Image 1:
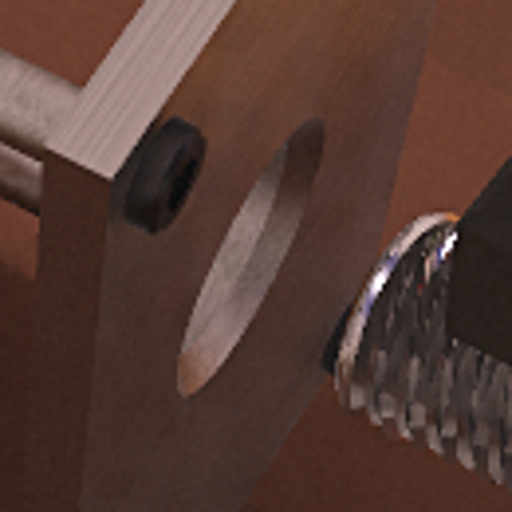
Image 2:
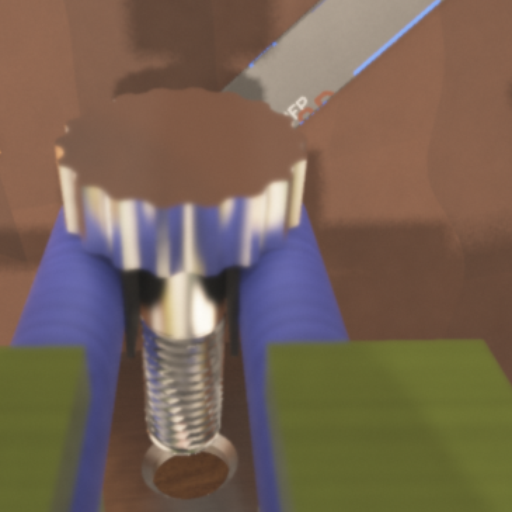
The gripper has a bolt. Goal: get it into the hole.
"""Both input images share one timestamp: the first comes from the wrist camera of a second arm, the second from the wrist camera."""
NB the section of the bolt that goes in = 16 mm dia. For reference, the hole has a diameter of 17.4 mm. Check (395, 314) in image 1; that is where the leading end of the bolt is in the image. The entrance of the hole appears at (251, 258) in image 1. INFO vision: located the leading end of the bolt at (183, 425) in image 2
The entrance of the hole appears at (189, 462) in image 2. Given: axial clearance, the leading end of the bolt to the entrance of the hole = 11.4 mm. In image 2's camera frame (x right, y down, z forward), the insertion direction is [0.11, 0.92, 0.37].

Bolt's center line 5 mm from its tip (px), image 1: (455, 340)
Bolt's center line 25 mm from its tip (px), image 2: (182, 340)
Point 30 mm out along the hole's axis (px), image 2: (173, 345)
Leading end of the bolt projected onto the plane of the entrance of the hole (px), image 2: (189, 467)
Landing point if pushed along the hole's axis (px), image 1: (253, 244)
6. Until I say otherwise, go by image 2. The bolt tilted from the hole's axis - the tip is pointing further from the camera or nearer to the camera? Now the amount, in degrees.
14° further
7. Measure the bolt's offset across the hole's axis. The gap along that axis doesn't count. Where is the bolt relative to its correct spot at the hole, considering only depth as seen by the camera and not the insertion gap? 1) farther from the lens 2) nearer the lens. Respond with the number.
2
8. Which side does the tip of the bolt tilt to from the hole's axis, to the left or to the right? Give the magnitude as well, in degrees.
5° left
